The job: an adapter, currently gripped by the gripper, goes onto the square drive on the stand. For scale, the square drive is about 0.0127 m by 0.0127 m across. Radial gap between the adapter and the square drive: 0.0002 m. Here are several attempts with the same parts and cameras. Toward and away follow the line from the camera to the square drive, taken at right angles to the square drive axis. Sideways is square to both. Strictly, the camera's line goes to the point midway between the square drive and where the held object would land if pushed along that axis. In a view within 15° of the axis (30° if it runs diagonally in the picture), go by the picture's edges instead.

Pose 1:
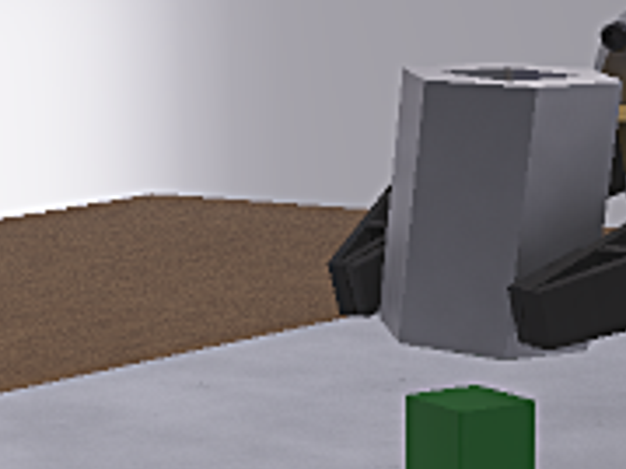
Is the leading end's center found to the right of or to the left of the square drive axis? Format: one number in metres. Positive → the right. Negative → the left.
0.001
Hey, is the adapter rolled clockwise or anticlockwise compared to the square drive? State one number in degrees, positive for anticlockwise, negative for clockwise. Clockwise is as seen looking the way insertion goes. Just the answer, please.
4
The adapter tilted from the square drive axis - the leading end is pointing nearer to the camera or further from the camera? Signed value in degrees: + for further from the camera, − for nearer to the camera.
3
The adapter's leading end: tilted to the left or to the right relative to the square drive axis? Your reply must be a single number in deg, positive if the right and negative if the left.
-5
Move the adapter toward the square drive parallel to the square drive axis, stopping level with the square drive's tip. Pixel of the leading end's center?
(478, 396)

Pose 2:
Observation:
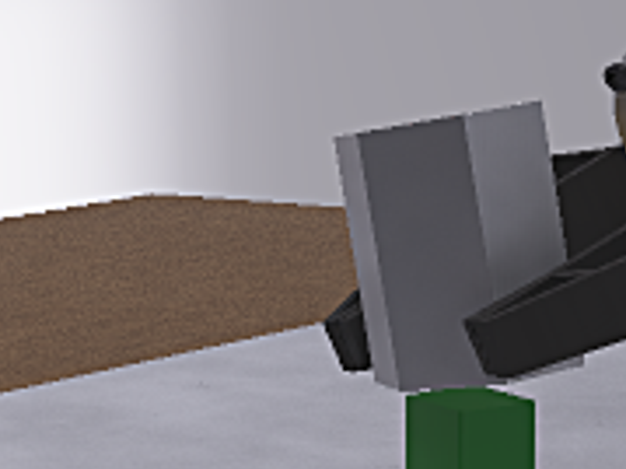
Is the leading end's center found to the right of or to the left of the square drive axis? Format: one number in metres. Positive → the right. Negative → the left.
0.001
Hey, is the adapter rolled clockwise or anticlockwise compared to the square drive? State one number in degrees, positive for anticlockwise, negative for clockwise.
7
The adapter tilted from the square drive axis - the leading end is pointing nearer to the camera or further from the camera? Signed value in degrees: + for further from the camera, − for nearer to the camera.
-5
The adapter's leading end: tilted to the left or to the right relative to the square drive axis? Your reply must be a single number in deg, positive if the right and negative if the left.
9
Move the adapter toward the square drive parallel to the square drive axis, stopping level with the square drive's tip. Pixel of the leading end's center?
(475, 396)

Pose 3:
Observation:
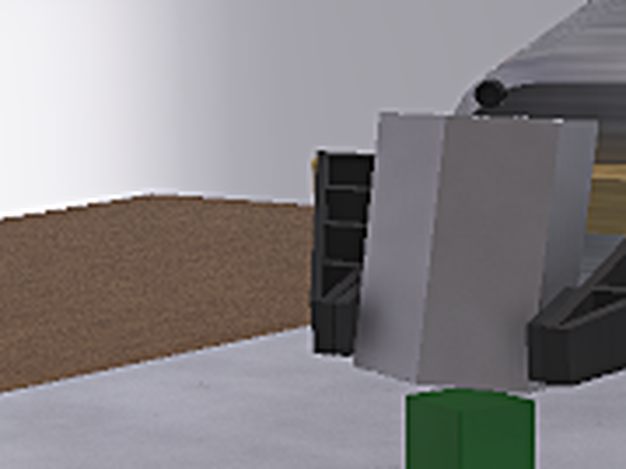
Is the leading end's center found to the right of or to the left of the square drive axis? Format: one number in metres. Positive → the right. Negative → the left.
-0.002
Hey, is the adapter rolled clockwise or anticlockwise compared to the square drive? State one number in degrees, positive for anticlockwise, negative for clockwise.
29
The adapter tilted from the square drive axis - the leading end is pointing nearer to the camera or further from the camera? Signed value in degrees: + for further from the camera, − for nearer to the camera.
-5
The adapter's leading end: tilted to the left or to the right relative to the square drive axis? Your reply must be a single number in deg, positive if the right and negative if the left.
-5
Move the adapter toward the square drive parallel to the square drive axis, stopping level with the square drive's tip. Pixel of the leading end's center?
(457, 396)

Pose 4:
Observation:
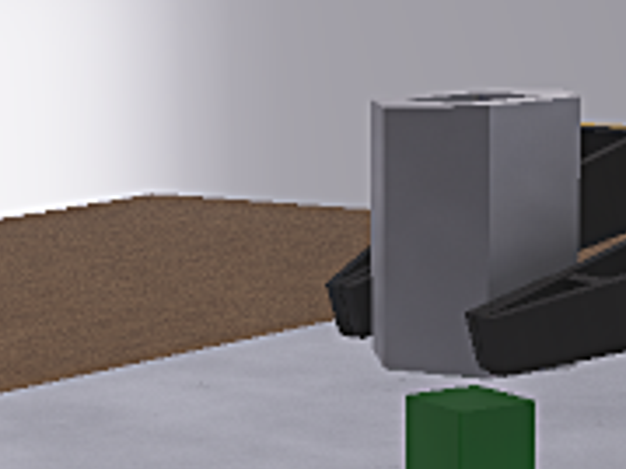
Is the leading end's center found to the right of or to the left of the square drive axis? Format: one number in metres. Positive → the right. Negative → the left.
0.000
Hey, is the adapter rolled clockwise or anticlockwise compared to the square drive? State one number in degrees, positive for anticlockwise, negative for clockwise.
0
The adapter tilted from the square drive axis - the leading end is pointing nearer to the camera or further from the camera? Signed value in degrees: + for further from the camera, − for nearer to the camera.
0
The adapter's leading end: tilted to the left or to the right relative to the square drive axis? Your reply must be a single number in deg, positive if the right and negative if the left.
0
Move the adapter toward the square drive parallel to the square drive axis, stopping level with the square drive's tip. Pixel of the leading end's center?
(469, 398)

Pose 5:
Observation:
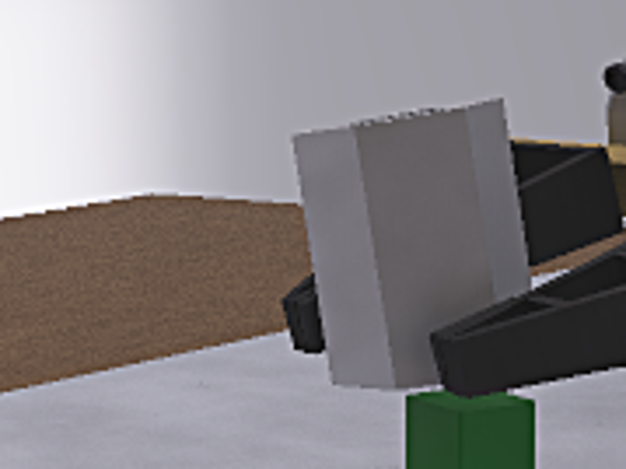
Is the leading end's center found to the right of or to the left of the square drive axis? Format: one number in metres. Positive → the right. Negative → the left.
-0.005
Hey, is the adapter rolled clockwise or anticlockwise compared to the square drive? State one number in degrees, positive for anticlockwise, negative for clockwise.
-29
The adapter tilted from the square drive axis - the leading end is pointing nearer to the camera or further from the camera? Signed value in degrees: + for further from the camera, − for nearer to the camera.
-3
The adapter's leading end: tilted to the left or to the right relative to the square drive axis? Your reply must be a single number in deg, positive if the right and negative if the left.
8
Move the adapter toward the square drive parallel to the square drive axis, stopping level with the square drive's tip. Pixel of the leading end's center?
(435, 398)

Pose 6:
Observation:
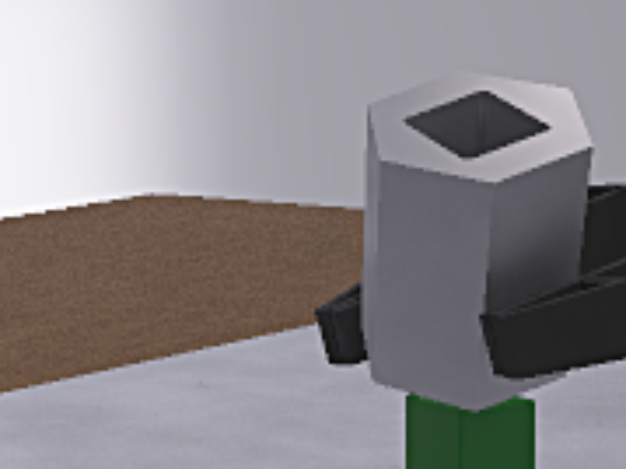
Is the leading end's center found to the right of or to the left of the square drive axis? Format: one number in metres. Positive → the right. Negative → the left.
-0.001
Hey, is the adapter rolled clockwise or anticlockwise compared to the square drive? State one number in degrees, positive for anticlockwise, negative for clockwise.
0
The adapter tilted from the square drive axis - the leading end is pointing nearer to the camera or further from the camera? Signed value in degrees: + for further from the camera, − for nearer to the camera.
26
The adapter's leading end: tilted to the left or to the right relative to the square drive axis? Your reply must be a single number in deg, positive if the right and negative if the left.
-3
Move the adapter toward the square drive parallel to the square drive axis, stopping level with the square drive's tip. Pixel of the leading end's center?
(459, 404)
